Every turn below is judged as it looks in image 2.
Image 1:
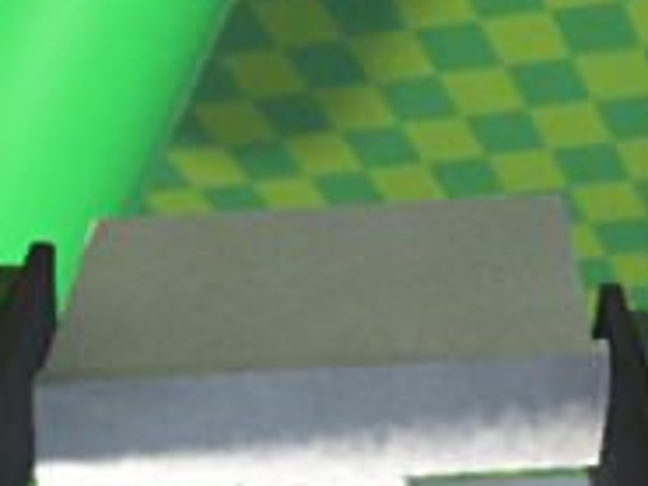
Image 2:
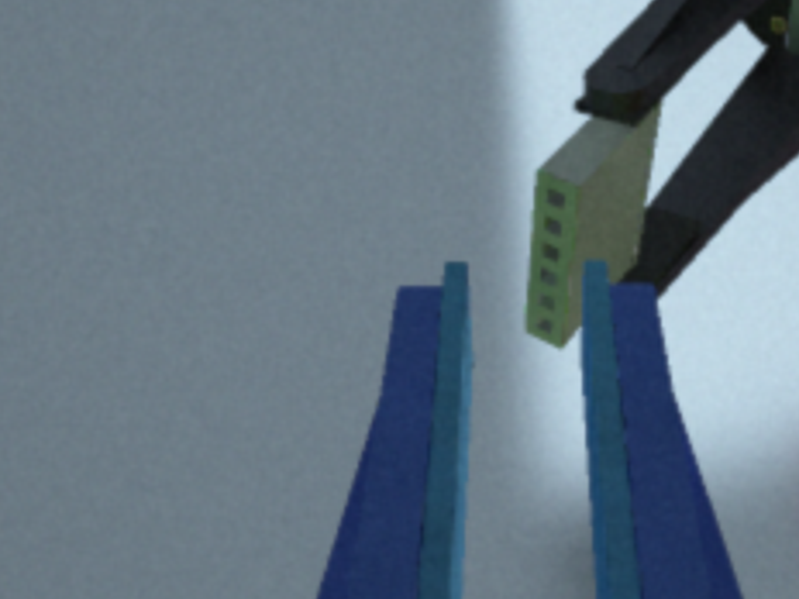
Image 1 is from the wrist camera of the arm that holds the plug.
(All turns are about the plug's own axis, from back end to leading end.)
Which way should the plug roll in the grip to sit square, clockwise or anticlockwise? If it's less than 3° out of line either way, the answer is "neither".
Anticlockwise
